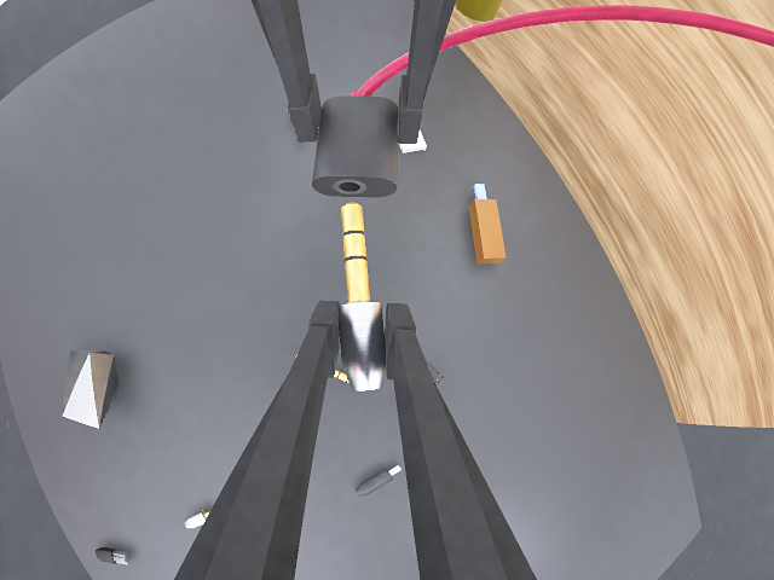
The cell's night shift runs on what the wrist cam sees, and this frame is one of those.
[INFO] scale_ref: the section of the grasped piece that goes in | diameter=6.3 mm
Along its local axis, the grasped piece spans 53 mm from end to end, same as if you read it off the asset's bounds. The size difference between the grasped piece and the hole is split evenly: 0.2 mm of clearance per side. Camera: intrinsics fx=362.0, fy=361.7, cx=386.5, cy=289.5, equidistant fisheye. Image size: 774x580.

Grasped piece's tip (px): (351,205)
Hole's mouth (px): (349,187)
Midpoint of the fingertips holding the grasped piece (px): (362,326)
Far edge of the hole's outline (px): (349,191)
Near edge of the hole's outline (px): (349,182)
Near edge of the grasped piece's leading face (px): (351,202)
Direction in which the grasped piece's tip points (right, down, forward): [-0.10, -0.98, 0.16]
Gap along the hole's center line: 8.0 mm
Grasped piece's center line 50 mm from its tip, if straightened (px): (343,377)
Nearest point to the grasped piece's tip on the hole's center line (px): (348,210)
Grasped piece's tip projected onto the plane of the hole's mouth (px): (352,181)
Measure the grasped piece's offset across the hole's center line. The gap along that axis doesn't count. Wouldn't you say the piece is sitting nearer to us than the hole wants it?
Yes
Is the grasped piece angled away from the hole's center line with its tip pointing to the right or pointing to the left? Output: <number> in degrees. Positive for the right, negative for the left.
-7
